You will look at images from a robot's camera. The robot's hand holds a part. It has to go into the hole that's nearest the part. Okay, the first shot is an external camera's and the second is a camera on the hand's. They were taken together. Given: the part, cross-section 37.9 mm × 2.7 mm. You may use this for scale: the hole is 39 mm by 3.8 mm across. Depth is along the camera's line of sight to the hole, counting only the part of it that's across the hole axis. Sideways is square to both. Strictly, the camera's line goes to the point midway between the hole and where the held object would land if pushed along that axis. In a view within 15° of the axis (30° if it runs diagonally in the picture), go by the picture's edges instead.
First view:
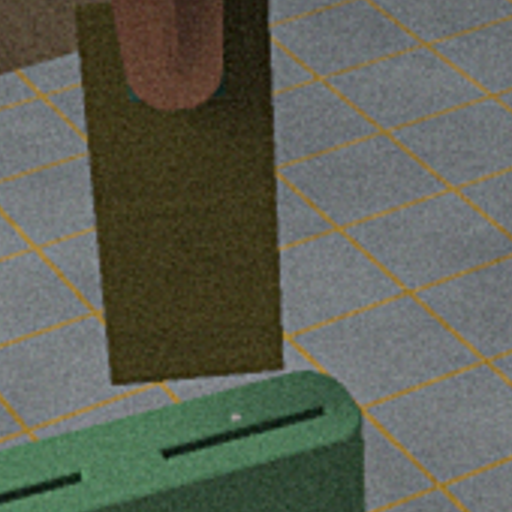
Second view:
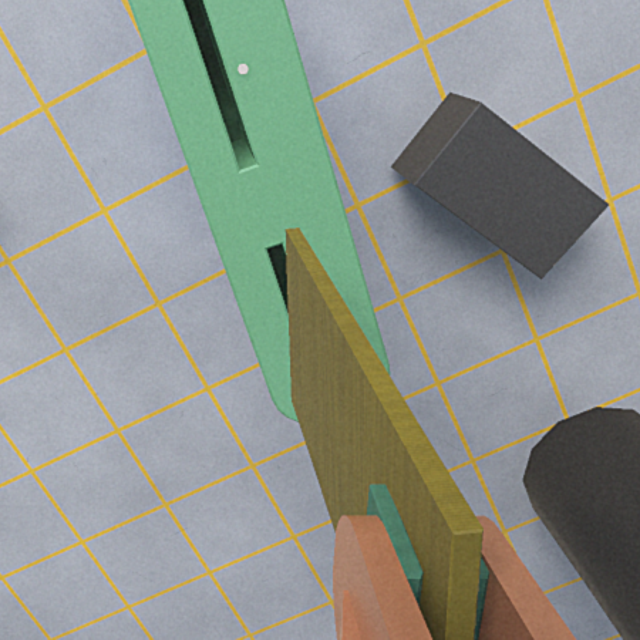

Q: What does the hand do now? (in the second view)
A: Roll the part 15° counterclockwise, as seen from its back end. Shift the part 0.6 mm right and 10.3 mm to the far side. Then push it straight in.

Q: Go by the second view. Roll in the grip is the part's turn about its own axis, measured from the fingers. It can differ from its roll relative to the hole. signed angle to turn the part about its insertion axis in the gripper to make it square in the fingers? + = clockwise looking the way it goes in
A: +4°
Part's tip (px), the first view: (197,375)
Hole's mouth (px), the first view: (244,430)
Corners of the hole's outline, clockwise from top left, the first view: (160,448), (321,404), (327,413), (165,457)
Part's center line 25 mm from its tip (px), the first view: (190,277)
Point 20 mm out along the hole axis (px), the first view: (239,357)
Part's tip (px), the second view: (294,317)
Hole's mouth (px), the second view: (299,323)
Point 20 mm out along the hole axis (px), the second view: (314,361)
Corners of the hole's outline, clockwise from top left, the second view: (266,249), (282,244), (330,391), (315,395)
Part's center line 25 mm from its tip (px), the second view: (319,376)
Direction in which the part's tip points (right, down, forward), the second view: [-0.04, -0.38, 0.93]
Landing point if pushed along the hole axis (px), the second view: (282,285)
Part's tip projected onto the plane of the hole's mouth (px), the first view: (203,444)
